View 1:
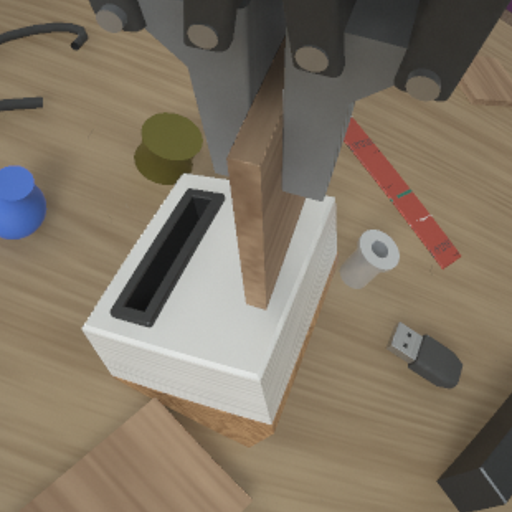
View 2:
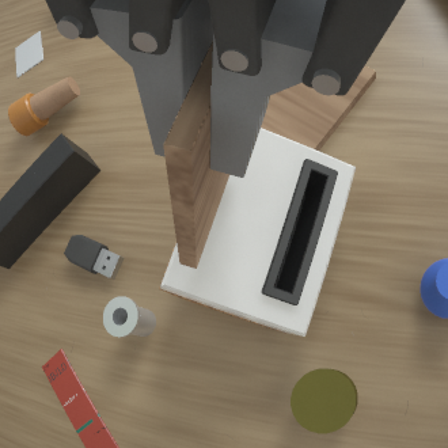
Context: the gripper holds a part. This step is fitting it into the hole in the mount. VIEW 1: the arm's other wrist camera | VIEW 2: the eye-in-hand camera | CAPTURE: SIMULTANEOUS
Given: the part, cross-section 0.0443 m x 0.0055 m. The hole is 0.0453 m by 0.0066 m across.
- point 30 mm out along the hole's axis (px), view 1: (143, 170)
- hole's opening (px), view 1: (169, 248)
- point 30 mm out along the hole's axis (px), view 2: (333, 214)
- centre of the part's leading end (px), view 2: (210, 206)
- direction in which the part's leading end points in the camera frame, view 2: [-0.01, 0.40, 0.92]
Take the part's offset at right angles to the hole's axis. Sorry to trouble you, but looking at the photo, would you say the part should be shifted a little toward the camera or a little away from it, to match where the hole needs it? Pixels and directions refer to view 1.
away
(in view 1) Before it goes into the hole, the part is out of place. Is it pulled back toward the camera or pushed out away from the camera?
Pulled back
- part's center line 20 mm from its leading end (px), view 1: (283, 194)
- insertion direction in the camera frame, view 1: [0.09, 0.64, 0.77]
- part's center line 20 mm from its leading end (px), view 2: (210, 173)
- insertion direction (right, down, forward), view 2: [-0.11, 0.13, 0.99]
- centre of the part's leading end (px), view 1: (282, 233)
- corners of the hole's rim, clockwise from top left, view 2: (312, 169), (328, 176), (291, 293), (274, 287)
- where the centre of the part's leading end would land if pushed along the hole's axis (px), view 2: (207, 211)
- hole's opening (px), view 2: (302, 229)
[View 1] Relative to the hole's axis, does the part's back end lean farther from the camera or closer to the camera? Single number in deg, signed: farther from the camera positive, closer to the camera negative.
-17
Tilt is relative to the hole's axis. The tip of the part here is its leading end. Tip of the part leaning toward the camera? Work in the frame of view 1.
No
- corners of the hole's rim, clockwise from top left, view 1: (192, 195), (210, 198), (144, 310), (124, 305)
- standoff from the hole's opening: 8.7 mm
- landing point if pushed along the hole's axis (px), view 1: (285, 255)
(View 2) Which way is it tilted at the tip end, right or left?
right
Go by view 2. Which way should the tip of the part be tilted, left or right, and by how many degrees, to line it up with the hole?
Left, 5 degrees
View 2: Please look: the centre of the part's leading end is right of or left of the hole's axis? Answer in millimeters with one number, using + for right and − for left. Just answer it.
-34.2
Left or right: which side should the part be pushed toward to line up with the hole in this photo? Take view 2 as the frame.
right
